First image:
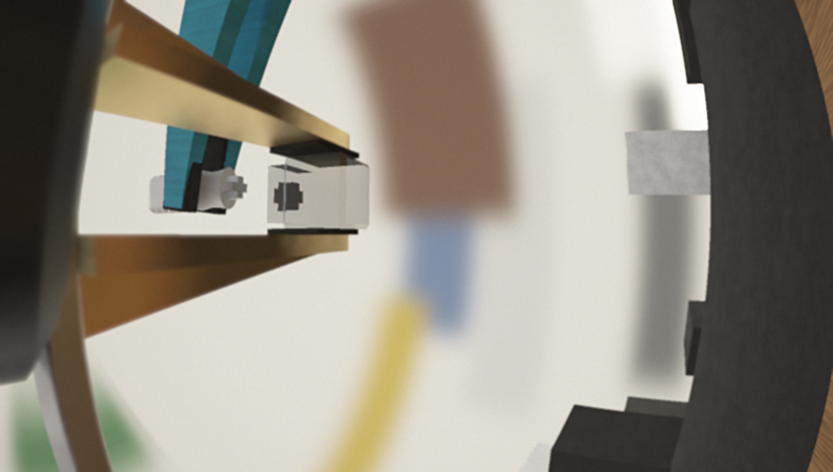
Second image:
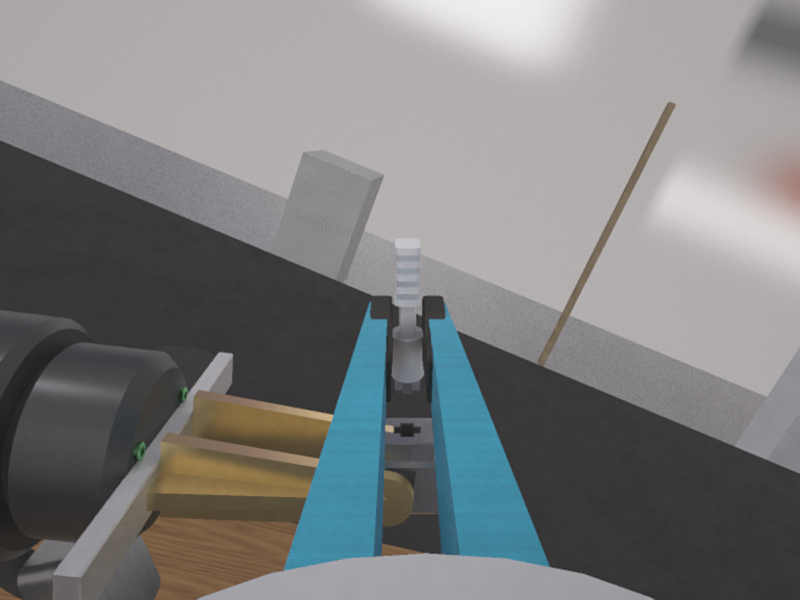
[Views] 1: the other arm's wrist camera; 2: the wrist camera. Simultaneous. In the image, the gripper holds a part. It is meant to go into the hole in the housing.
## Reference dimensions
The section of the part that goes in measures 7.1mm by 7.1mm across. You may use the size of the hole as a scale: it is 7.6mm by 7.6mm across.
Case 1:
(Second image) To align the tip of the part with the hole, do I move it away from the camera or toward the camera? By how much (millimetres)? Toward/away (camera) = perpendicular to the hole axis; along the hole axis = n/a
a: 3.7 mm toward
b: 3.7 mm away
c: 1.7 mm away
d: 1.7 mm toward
b

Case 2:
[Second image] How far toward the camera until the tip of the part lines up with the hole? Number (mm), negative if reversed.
-3.7

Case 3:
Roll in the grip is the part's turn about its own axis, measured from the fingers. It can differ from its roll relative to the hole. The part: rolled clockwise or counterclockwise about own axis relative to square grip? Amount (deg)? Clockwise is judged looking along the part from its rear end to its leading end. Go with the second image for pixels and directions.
0 deg
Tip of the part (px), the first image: [240, 187]
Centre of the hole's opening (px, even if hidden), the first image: [281, 196]
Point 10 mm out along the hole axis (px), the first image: [254, 198]
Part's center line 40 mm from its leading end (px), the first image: [159, 194]
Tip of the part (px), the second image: [407, 388]
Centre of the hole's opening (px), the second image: [407, 429]
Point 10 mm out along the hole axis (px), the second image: [407, 400]
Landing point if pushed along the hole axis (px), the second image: [407, 436]
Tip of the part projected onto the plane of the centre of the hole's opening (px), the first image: [282, 184]
